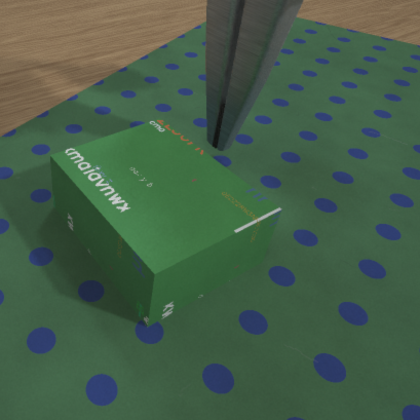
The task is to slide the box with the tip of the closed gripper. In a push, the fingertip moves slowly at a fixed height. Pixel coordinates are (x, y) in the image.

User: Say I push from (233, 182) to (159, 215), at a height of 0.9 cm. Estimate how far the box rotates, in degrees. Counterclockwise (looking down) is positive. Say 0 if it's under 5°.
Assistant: 0
